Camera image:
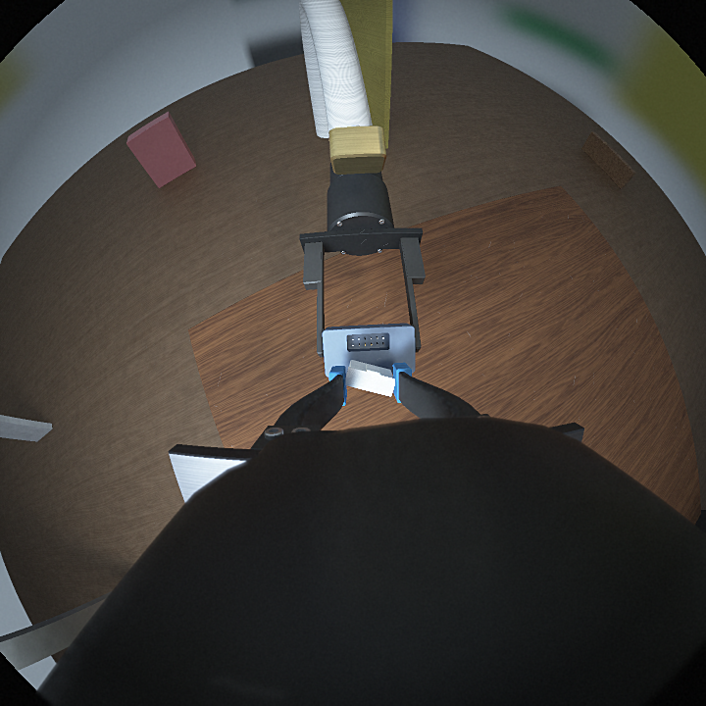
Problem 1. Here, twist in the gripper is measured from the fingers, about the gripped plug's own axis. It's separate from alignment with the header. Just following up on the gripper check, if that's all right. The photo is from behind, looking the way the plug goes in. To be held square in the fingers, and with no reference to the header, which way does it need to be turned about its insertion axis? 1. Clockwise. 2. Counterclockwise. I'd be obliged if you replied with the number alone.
2
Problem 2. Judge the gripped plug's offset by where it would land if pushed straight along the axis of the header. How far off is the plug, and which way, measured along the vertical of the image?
20 mm toward the bottom
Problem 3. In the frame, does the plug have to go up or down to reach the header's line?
It has to go up in the frame.
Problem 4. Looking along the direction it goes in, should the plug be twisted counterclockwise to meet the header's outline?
Yes.
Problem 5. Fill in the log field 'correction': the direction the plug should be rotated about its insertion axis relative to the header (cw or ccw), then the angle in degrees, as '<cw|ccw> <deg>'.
ccw 18
